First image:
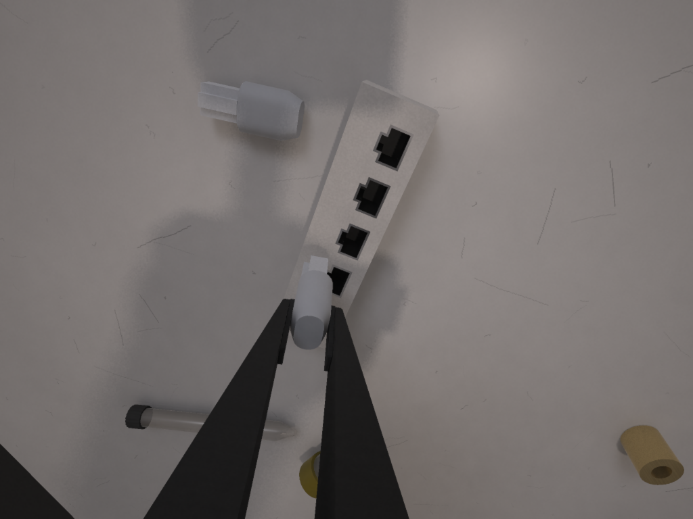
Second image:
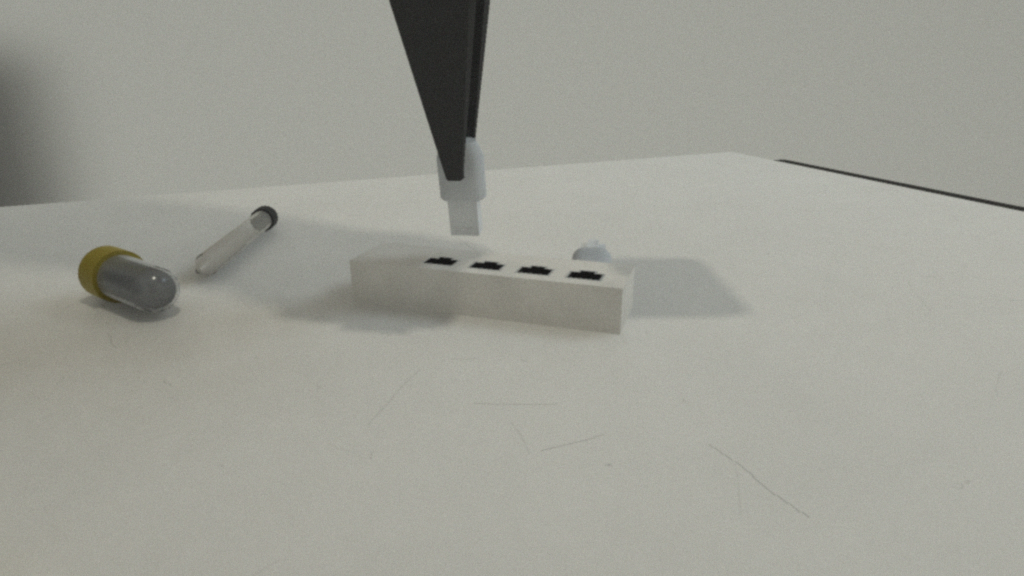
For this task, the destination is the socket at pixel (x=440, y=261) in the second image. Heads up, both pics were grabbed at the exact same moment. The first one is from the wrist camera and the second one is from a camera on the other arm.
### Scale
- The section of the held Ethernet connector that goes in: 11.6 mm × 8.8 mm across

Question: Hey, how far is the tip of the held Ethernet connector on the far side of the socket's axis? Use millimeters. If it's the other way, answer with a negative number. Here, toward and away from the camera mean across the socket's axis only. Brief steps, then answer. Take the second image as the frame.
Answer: The second image: tip at (467, 232), socket at (440, 261)
The first image: tip at (317, 269), socket at (336, 281)
Let g be the gap along the axis, d the offset away from the second image's camera, and s the offset to the right in the second image
s ≈ 10.8 mm
In the second image it looks 11.2 mm out along the axis: 0.95 g + 0.3 d - 0.01 s = 11.2
In the first image it looks -8.5 mm across the axis (right is positive): -0.95 d - 0.32 s = -8.5
Solving: g = 10.2 mm, d = 5.3 mm
Answer: 5.3
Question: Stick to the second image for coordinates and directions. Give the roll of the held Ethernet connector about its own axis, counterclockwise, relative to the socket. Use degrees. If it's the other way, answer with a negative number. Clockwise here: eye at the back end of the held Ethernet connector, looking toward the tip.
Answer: 9
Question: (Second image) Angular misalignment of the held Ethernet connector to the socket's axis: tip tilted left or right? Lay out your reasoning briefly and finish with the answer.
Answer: Tip at (467, 232)
20 mm back along its center line: (462, 185)
If it were straight, that would be at (465, 183)
The difference has a component of 3.1 px left
At about 2.57 px/mm, that's 3.1 / 2.57 = 1.2 mm
Its back end leans asin(1.2 / 20) = 3° that way, so its tip points right
Answer: Right
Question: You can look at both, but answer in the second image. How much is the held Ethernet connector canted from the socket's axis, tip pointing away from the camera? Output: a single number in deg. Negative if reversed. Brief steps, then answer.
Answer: If it were straight, the held Ethernet connector would be seen about 75° from end-on
It's seen about 68° from end-on
Its back end leans 75 - 68 = 7° closer to the camera, so its tip points farther from the camera
Answer: 7
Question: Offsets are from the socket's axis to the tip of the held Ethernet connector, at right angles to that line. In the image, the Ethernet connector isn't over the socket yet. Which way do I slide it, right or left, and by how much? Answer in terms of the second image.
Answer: Left, 10.8 mm
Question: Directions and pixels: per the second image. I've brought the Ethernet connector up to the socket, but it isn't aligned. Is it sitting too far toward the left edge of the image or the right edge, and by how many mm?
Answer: The right edge, 10.8 mm
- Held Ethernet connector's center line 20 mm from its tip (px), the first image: (313, 299)
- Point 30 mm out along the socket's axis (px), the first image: (323, 323)
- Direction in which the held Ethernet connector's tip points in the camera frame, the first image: [0.00, -0.50, 0.87]
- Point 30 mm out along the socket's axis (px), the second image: (437, 187)
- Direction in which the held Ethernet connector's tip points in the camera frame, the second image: [0.05, 0.89, 0.46]
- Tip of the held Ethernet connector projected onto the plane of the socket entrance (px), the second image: (467, 256)
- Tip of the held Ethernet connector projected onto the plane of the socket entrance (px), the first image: (322, 258)
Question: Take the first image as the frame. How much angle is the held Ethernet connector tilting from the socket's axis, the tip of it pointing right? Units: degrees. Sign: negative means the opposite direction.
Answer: -8
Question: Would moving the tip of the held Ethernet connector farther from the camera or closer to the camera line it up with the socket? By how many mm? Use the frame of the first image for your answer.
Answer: 8.0 mm farther
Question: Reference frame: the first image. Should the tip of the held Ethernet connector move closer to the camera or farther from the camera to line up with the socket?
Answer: Farther
